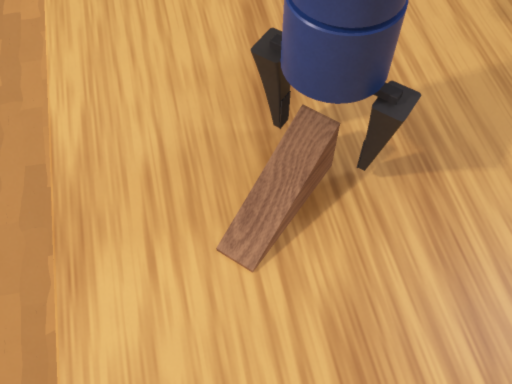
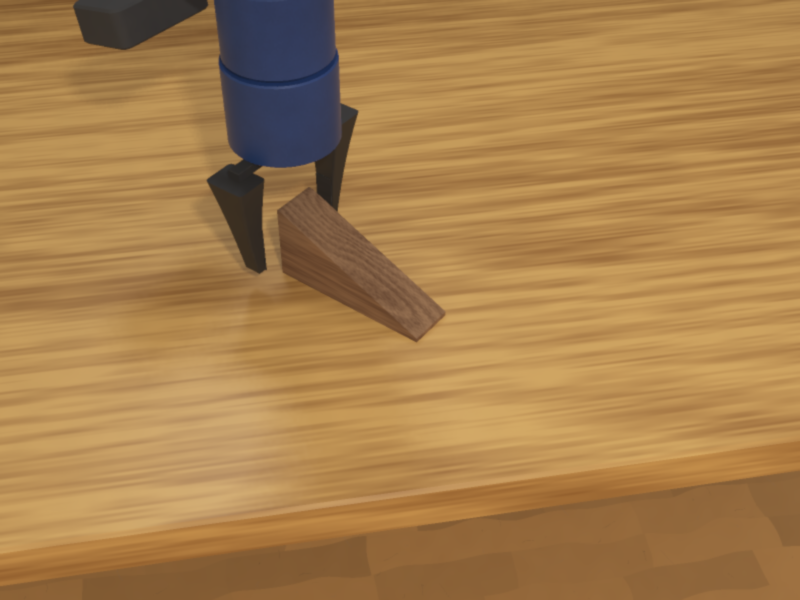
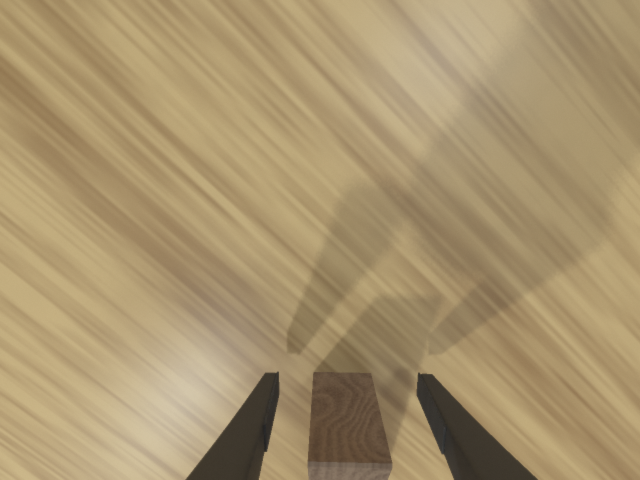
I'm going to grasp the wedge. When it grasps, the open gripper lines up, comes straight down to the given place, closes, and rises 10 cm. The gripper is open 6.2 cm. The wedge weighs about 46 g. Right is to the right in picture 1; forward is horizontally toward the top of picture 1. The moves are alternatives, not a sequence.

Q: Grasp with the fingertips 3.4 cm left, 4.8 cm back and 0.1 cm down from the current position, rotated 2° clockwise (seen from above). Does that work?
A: Yes

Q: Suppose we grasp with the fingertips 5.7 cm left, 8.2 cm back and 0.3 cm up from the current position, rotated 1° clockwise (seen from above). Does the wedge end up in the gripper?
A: No

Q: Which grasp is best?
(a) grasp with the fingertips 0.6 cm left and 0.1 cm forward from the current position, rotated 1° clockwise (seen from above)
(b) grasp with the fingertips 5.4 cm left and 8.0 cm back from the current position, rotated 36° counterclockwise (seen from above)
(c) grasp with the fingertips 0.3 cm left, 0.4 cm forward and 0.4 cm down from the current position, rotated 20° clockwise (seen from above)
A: (a)

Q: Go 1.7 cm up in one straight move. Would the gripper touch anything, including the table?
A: No.

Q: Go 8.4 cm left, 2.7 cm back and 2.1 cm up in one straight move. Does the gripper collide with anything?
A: Yes

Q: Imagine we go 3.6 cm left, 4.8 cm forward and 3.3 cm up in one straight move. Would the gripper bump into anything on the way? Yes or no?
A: No

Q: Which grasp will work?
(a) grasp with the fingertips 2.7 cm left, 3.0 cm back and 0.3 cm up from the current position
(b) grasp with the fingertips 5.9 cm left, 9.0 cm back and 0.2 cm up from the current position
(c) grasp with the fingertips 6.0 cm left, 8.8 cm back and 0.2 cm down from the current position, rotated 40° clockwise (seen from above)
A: (a)

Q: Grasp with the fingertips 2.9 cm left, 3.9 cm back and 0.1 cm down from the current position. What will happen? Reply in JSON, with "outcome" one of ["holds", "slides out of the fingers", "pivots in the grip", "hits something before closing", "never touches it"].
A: {"outcome": "holds"}

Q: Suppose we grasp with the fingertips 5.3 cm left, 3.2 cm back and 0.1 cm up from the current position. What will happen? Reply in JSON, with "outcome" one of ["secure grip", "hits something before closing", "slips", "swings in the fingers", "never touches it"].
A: {"outcome": "hits something before closing"}

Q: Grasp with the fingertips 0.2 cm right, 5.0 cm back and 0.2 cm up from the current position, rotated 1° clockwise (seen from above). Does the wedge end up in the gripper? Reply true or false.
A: false

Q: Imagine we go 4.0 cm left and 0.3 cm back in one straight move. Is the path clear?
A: No.

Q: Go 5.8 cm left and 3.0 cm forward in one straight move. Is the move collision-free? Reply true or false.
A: false
